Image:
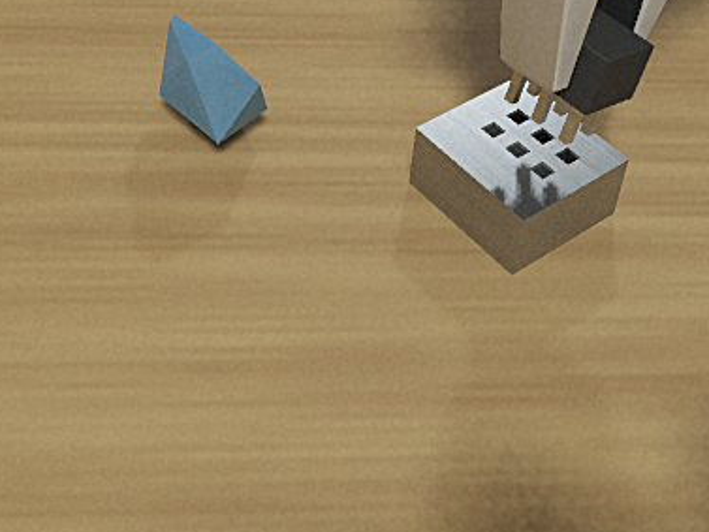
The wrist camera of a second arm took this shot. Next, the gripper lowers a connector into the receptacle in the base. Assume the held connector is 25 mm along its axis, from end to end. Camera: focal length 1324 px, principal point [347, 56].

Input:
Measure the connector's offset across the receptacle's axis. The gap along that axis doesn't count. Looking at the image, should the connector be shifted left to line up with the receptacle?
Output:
Yes
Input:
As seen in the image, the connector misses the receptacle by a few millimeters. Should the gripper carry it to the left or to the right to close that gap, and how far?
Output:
To the left, 2.8 mm
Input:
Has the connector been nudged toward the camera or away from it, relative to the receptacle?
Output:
Toward it
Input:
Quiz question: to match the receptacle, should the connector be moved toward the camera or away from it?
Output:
Away from it
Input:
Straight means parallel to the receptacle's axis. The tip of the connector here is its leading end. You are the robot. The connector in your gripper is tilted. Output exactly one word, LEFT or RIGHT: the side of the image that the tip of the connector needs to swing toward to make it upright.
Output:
RIGHT
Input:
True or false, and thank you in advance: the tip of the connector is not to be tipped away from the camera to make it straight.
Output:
False
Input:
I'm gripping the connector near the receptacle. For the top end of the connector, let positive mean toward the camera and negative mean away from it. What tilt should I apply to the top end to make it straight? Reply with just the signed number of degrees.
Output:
10.8
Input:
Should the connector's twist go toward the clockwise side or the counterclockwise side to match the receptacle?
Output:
clockwise
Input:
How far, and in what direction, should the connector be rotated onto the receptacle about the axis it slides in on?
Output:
3.4 degrees clockwise
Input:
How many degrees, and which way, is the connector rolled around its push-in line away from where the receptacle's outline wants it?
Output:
3.4° counterclockwise.
